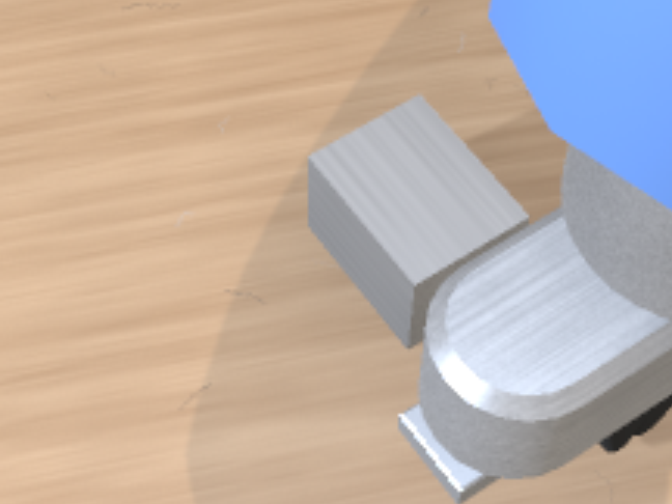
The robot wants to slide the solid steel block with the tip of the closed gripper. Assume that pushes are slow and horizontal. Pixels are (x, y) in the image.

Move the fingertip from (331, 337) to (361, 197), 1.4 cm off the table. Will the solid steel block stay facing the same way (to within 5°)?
No
